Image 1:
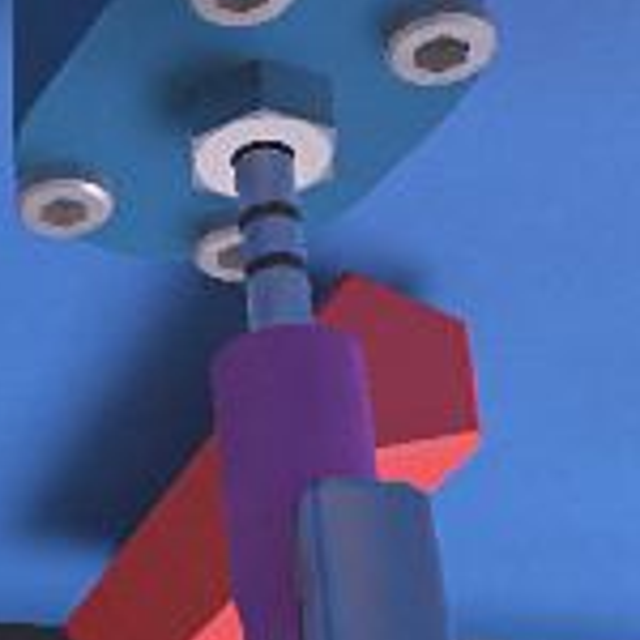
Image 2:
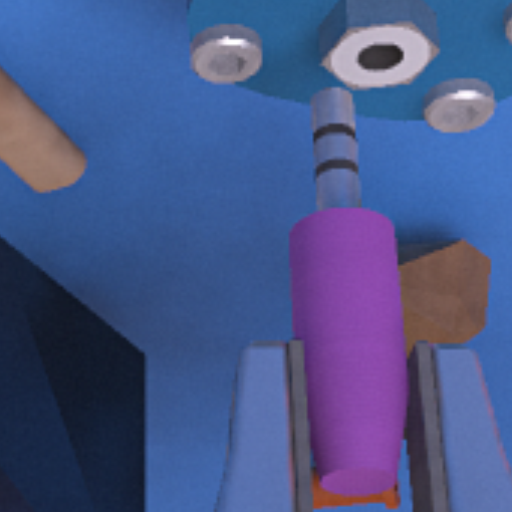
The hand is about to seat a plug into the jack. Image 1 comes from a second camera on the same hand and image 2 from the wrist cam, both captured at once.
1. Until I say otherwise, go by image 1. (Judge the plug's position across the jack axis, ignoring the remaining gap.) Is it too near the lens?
Yes

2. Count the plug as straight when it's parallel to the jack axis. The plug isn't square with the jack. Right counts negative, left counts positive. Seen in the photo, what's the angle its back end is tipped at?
-2°

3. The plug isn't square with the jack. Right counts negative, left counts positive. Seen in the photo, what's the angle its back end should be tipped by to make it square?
2°

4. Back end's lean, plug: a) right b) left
a
